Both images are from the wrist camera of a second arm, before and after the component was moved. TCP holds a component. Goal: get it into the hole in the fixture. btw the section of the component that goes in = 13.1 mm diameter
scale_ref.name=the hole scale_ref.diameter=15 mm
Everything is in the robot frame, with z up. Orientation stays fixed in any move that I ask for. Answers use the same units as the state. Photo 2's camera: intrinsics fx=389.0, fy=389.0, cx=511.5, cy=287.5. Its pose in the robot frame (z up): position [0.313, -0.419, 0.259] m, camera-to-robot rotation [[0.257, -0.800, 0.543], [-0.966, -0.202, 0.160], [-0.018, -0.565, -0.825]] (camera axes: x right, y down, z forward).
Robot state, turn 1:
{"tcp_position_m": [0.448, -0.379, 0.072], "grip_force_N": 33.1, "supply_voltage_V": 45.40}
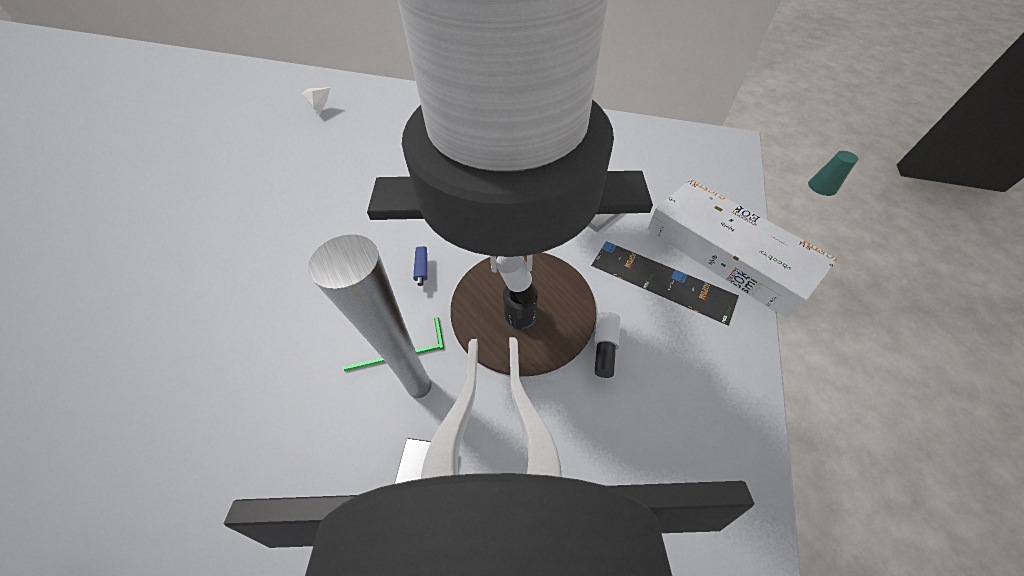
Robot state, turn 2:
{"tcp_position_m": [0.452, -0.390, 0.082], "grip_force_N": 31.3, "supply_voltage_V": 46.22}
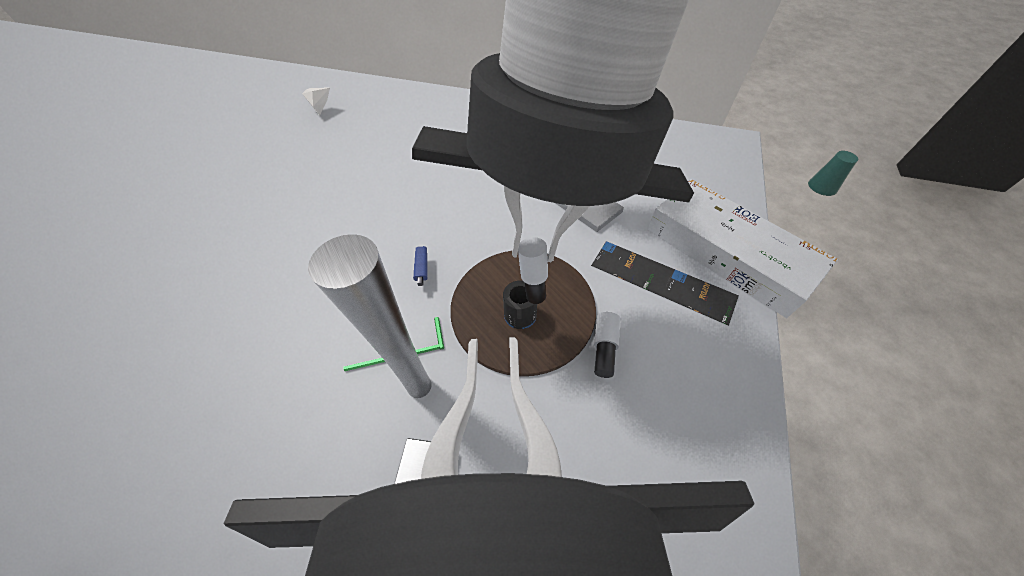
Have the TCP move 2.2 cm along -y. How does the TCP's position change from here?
[0.000, -0.022, 0.000]
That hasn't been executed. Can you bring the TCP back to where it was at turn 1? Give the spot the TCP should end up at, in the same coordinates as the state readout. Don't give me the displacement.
[0.448, -0.379, 0.072]
